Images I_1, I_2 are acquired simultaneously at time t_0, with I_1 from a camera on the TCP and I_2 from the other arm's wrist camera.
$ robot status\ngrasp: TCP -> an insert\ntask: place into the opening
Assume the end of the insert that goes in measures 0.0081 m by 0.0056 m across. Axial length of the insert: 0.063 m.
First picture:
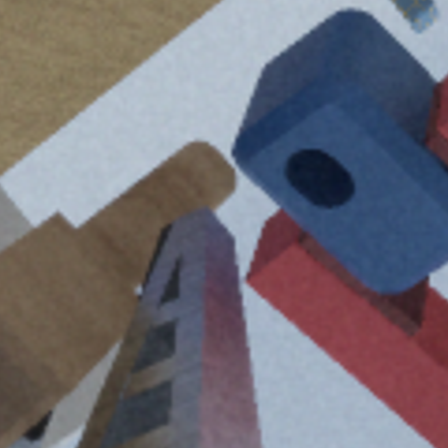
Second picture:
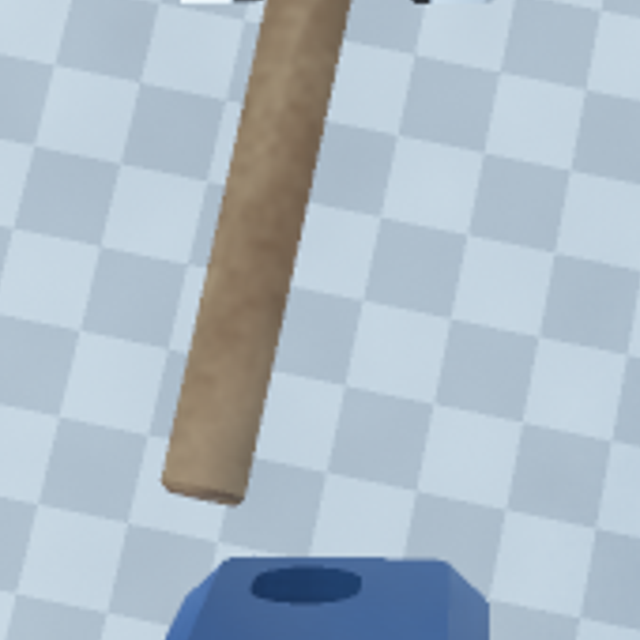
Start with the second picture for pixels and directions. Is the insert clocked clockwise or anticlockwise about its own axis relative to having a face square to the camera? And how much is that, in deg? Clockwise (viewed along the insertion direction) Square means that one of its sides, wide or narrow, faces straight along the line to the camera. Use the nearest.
2° clockwise

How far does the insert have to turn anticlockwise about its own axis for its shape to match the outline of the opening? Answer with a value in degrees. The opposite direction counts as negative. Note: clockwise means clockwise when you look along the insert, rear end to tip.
-4

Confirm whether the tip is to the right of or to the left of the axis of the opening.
Left

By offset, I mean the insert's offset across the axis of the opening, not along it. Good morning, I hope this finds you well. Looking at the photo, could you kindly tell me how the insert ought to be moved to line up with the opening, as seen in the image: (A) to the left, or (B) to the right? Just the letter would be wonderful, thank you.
B

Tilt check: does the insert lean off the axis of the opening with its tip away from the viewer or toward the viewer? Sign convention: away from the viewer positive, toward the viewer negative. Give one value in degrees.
-16

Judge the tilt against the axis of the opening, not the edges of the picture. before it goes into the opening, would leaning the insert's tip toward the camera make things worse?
yes

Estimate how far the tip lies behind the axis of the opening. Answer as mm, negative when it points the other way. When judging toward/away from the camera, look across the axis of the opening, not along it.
11.0

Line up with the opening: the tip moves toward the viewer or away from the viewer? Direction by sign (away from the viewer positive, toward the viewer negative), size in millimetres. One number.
-11.0

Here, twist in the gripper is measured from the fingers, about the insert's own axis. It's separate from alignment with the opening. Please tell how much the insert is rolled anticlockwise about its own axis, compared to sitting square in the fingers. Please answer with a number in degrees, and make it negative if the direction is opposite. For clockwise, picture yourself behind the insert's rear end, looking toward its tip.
15

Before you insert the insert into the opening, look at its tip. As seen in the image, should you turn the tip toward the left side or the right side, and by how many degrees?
The right side, 12 degrees

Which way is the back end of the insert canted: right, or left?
It's canted right.
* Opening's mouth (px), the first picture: [319, 178]
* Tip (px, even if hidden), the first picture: [207, 170]
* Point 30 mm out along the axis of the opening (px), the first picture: [273, 349]
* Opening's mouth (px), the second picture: [306, 584]
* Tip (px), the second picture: [201, 497]
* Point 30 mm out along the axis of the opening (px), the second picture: [305, 96]
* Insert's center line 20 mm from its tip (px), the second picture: [264, 205]
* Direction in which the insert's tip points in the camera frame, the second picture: [-0.21, 0.97, -0.13]
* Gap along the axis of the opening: 3.2 mm
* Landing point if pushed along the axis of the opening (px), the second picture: [201, 544]
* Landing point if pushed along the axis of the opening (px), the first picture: [213, 155]

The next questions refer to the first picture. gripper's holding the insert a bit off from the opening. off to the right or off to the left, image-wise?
to the left

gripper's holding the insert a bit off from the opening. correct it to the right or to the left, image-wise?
to the right
